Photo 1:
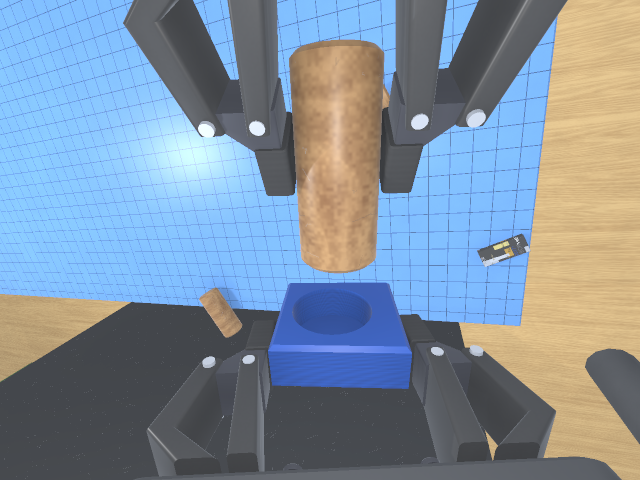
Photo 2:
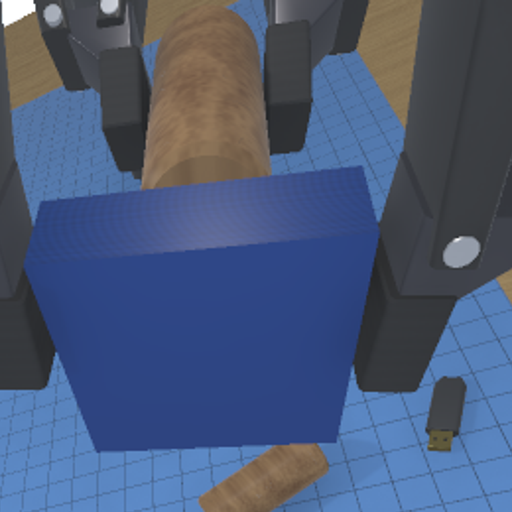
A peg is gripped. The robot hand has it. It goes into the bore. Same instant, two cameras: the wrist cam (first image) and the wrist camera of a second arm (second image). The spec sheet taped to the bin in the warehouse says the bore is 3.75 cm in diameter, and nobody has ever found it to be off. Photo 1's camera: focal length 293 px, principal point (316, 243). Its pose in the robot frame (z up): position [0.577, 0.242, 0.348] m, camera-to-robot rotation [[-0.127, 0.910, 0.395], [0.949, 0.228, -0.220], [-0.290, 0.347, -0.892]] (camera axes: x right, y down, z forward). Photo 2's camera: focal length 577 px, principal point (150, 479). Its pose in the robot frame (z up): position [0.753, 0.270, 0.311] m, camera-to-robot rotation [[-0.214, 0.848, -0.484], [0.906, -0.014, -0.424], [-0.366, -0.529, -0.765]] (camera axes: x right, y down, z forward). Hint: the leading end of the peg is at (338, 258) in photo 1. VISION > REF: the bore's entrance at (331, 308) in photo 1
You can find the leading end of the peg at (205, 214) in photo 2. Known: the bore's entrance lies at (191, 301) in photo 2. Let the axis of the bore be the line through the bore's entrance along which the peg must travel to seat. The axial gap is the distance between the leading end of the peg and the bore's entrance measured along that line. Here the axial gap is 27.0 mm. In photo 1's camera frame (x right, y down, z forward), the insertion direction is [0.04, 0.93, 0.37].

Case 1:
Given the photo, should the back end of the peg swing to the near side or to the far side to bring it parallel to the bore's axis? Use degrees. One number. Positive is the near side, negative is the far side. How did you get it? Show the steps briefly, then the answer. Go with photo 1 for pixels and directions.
If it were straight, the peg would be seen about 65° from end-on
It's seen about 65° from end-on
Its back end leans 65 - 65 = 0°
=> 0
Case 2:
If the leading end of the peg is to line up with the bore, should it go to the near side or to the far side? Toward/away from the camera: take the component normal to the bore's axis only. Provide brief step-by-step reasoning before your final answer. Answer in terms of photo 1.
Photo 1: tip at (338, 258), bore at (331, 308)
Photo 2: tip at (205, 214), bore at (191, 301)
Let g be the gap along the axis, d the offset away from photo 1's camera, and s the offset to the right in photo 1
s ≈ 3.2 mm
In photo 1 it looks 21.1 mm out along the axis: 0.83 g + 0.56 d - 0.01 s = 21.1
In photo 2 it looks 19.4 mm out along the axis: 0.65 g - 0.76 d + 0.07 s = 19.4
Solving: g = 26.9 mm, d = -2.2 mm
=> Far side
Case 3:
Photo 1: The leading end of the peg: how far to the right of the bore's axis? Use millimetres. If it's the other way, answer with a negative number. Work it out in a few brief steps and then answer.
Tip at (338, 258), bore at (331, 308)
Gap along the axis ≈ 27.0 mm
Pushed straight in, it lands at (338, 311)
Its miss has a component of 6.9 px right
Scale that way ≈ 2.14 px/mm
Offset = 6.9 / 2.14 = 3.2 mm
=> 3.2
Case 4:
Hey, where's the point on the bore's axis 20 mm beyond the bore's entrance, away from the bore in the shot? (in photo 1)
(331, 270)
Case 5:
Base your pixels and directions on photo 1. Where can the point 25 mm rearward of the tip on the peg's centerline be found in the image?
(337, 201)
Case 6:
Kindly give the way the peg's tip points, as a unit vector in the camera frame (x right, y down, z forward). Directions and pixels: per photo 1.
[0.04, 0.93, 0.37]
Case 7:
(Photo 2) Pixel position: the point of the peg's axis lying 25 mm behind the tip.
(206, 157)
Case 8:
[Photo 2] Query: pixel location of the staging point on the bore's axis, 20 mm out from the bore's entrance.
(192, 243)
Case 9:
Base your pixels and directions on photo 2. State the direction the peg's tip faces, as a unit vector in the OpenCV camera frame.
[-0.05, 0.84, -0.53]
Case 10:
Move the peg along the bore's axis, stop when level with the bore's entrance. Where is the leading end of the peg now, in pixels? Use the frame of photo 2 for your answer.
(205, 291)
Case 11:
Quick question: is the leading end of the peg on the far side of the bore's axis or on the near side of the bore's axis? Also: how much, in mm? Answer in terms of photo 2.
2.5 mm to the near side
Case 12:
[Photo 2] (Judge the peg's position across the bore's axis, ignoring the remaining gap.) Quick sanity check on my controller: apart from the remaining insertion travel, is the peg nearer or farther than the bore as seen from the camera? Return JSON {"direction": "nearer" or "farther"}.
{"direction": "nearer"}
